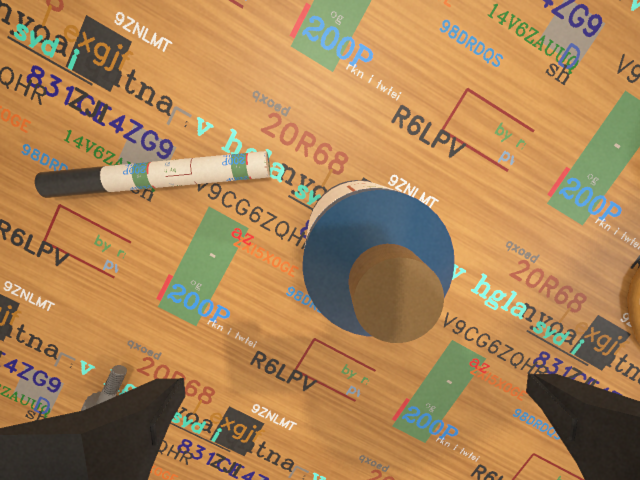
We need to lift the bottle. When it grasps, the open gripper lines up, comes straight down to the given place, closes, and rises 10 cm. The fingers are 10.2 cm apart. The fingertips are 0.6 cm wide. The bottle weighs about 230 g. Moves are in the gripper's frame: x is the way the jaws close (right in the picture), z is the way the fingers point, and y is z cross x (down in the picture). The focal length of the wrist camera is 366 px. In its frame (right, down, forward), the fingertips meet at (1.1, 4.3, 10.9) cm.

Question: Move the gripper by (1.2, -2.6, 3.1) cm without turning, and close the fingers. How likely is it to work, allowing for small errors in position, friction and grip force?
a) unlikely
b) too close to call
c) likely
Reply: c
